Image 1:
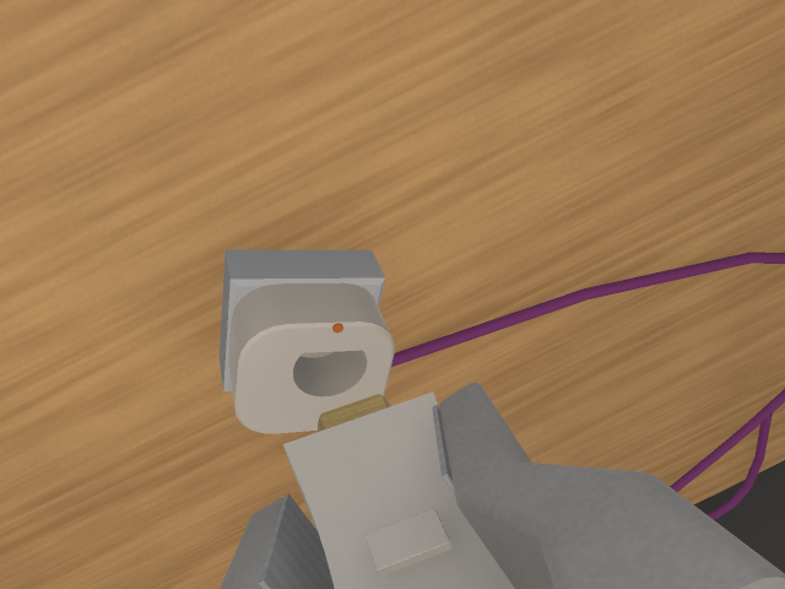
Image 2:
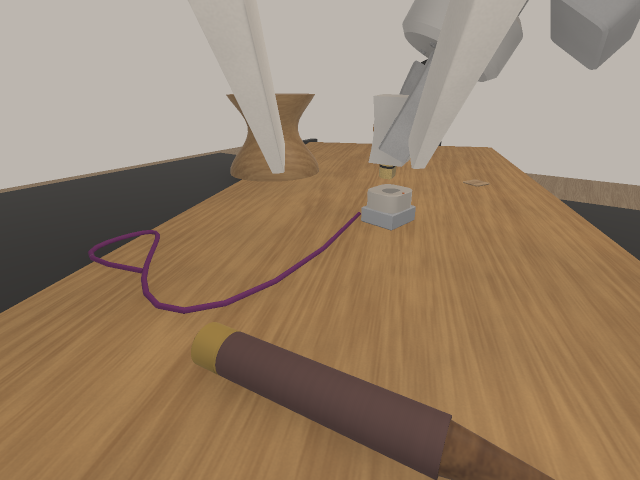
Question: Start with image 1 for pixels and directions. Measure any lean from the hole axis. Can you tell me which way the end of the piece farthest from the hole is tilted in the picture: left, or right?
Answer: Right

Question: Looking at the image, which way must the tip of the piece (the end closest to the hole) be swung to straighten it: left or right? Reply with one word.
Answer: right

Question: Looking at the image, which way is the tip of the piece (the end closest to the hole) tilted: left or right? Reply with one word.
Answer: left

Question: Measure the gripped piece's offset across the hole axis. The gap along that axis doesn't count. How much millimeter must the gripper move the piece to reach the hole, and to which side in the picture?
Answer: 1 mm to the left

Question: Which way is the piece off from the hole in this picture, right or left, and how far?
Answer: Right, 1 mm

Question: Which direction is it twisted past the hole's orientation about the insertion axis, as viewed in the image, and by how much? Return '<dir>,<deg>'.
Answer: counterclockwise,19.4

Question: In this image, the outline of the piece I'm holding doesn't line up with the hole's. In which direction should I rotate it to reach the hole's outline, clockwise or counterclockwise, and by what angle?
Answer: Clockwise, 19.4°.

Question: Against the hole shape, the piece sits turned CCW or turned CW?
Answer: CCW

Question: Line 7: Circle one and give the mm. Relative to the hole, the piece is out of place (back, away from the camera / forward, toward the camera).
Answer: Back, away from the camera, 3 mm

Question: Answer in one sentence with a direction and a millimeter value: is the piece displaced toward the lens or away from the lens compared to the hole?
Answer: It is displaced 3 mm away from the lens.

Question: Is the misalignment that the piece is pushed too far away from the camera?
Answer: Yes

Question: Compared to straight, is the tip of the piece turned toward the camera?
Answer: No
